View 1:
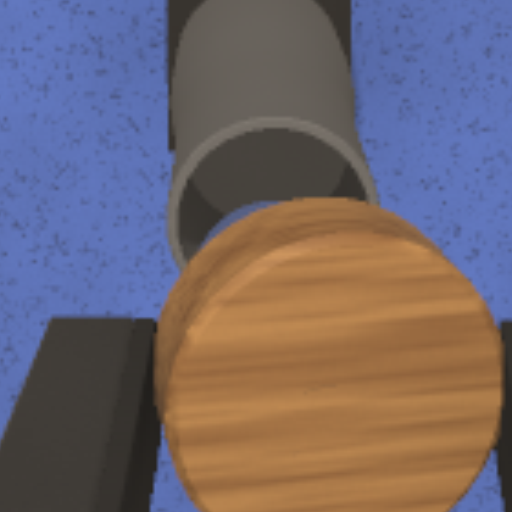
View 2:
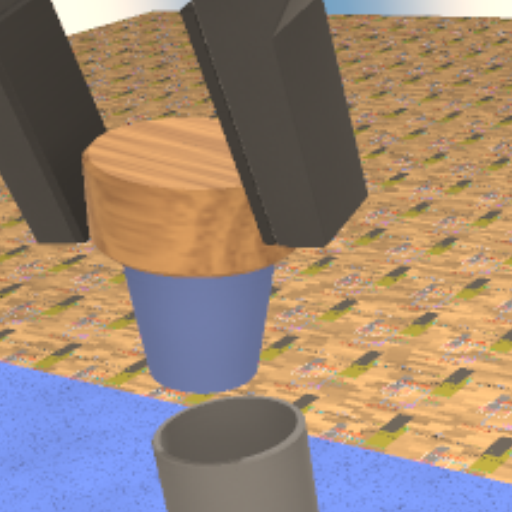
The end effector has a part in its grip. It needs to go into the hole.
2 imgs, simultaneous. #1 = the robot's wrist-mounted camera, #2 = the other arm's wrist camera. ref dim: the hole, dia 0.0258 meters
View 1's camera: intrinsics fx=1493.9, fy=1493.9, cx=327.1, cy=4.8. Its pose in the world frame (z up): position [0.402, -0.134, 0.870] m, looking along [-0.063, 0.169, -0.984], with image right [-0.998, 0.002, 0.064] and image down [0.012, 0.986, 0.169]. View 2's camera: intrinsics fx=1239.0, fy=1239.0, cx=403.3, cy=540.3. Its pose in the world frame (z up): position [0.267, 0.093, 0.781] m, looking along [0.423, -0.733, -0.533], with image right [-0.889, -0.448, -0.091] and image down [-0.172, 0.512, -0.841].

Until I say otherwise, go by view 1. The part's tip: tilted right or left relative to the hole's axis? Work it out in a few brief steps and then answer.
Tip at (269, 275)
30 mm back along its center line: (323, 370)
If it were straight, that would be at (276, 374)
The difference has a component of 47.0 px right
At about 9.53 px/mm, that's 47.0 / 9.53 = 4.9 mm
Its rear end leans asin(4.9 / 30) = 9° that way, so its tip points left
Final answer: Left
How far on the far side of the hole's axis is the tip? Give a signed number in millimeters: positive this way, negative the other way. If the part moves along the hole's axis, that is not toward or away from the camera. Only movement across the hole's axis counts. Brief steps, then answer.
View 1: tip at (269, 275), hole at (274, 222)
View 2: tip at (203, 366), hole at (228, 428)
Let g be the gap along the axis, d the offset away from view 1's camera, and s the offset to the right in view 1
s ≈ -1.2 mm
In view 1 it looks 6.5 mm out along the axis: 0.31 g + 0.95 d + 0.01 s = 6.5
In view 2 it looks 11.5 mm out along the axis: 0.9 g - 0.36 d - 0.25 s = 11.5
Solving: g = 13.4 mm, d = 2.5 mm
Final answer: 2.5
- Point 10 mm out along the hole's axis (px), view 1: (276, 246)
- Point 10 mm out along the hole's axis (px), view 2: (219, 379)
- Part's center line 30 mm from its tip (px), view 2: (196, 205)
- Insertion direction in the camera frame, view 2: [0.09, 0.84, 0.53]
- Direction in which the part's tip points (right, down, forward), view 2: [-0.06, 0.80, 0.59]
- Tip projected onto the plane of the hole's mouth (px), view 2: (216, 433)
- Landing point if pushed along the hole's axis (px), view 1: (266, 240)
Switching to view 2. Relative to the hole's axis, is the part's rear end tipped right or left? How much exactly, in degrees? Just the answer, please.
Right, 8°
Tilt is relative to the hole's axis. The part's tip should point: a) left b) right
b
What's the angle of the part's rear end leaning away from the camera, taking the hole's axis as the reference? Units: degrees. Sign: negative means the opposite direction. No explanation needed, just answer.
-6
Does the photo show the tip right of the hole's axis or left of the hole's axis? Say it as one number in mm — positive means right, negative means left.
-2.3
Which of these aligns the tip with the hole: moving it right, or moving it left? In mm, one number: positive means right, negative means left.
2.3
